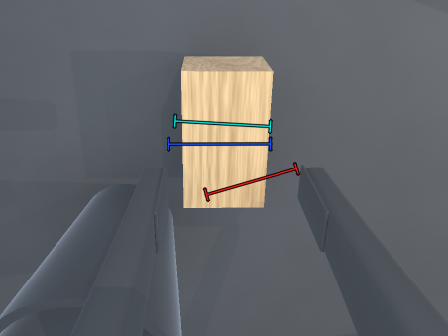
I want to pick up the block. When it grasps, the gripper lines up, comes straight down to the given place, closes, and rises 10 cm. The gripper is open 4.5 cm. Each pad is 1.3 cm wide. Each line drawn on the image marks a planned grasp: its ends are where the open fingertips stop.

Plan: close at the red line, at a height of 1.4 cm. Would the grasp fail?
Yes
